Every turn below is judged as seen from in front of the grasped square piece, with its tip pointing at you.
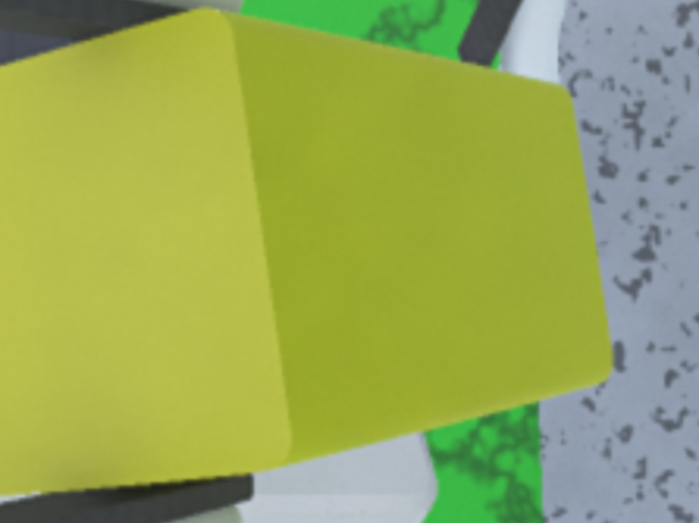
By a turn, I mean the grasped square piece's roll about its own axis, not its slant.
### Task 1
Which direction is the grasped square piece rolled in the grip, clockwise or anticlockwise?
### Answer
clockwise

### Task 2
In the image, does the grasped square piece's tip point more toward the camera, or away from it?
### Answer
away
